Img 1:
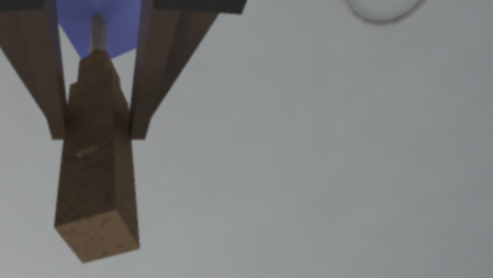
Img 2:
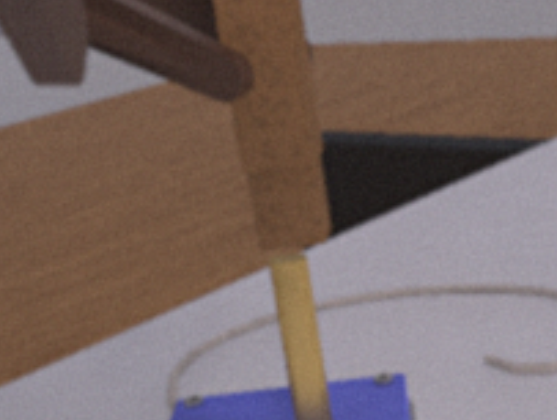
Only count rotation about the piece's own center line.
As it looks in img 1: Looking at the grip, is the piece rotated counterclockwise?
Yes
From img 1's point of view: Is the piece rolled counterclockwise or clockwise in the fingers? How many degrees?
Counterclockwise, 23.8°
